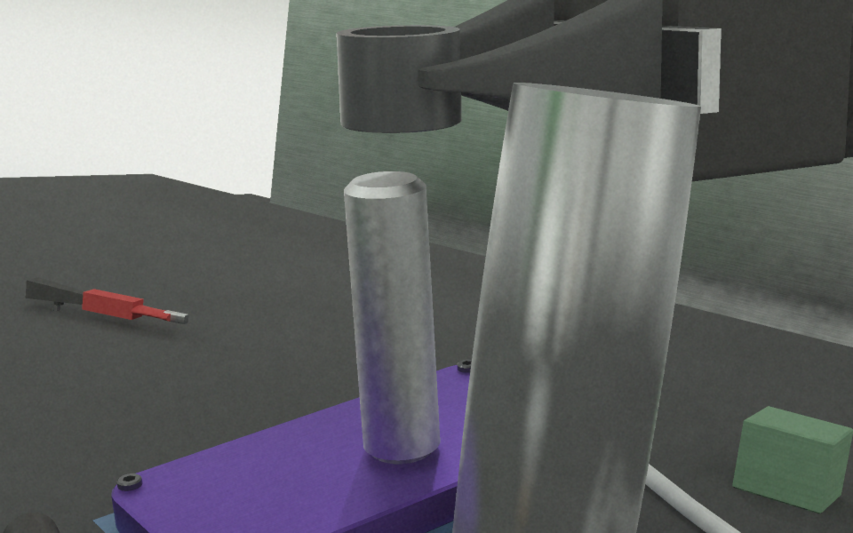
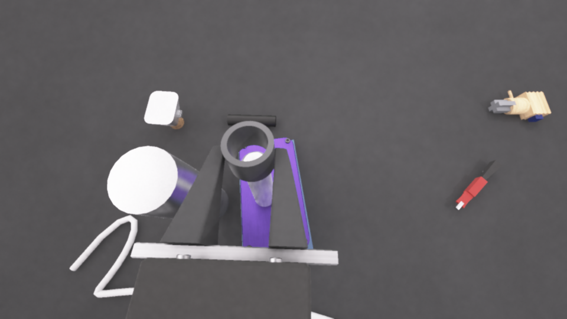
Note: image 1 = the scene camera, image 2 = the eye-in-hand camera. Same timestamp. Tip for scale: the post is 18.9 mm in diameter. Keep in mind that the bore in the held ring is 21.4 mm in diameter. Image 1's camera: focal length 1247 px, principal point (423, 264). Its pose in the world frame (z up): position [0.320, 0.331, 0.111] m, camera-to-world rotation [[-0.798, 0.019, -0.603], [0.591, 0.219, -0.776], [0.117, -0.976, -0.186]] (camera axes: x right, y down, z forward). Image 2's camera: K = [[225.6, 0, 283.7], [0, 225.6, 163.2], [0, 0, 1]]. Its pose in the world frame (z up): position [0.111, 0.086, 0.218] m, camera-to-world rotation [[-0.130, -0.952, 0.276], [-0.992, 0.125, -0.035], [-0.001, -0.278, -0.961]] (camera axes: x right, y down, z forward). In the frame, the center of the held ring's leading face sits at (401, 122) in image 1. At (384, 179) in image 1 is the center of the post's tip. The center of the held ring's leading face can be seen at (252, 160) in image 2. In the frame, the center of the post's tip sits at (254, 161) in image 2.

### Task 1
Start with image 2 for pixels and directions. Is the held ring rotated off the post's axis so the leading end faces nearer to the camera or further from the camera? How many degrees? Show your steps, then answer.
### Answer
Leading end at (252, 160)
20 mm back along its center line: (247, 143)
If it were straight, that would be at (247, 142)
The difference has a component of 1.4 px nearer to the camera
At about 1.58 px/mm, that's 1.4 / 1.58 = 0.9 mm
Its back end leans asin(0.9 / 20) = 3° that way, so its leading end points further from the camera
=> 3° further
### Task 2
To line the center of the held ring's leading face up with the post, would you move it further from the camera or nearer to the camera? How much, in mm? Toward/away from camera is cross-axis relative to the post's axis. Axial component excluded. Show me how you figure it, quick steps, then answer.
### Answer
Image 2: leading end at (252, 160), post at (254, 161)
Image 1: leading end at (401, 122), post at (384, 179)
Let g be the gap along the axis, d the offset away from image 2's camera, and s the offset to the right in image 2
s ≈ -0.8 mm
In image 2 it looks 1.0 mm out along the axis: 0.5 g + 0.87 d = 1.0
In image 1 it looks 12.6 mm out along the axis: 0.97 g - 0.17 d + 0.17 s = 12.6
Solving: g = 12.1 mm, d = -5.8 mm
=> 5.8 mm further
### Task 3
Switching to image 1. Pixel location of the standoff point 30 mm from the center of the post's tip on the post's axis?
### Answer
(375, 47)
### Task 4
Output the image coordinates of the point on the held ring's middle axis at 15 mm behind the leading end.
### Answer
(399, 56)
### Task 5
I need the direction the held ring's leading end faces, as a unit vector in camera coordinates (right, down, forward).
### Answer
[0.03, 0.96, 0.28]
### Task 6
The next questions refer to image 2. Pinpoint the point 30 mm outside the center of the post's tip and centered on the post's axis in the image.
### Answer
(246, 135)
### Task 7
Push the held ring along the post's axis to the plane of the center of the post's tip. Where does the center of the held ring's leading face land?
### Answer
(255, 169)
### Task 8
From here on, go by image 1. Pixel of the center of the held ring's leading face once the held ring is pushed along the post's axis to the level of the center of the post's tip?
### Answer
(404, 174)
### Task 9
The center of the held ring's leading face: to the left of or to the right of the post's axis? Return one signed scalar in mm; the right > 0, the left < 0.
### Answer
+4.7
